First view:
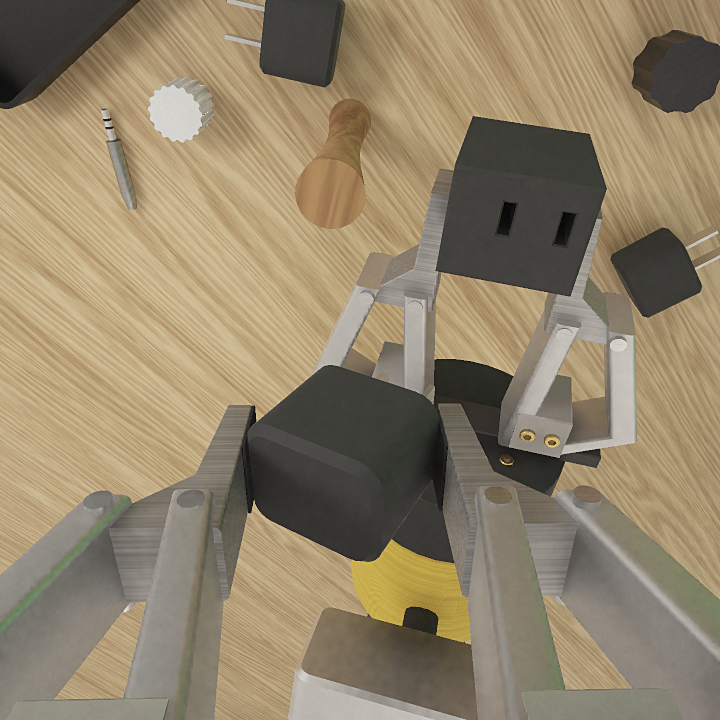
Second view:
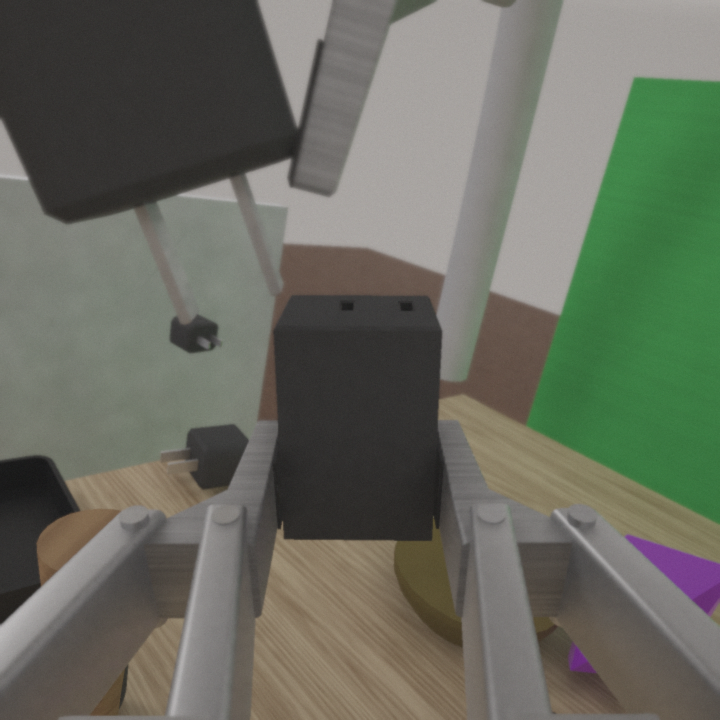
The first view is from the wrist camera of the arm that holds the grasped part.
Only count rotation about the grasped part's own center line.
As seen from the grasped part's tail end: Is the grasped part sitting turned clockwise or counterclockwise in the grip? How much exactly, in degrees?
0 degrees
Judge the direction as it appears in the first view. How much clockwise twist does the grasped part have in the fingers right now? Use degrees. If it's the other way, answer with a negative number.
0
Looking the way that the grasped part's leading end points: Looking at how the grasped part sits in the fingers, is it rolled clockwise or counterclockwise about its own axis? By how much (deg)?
0 degrees
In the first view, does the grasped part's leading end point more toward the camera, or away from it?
Away
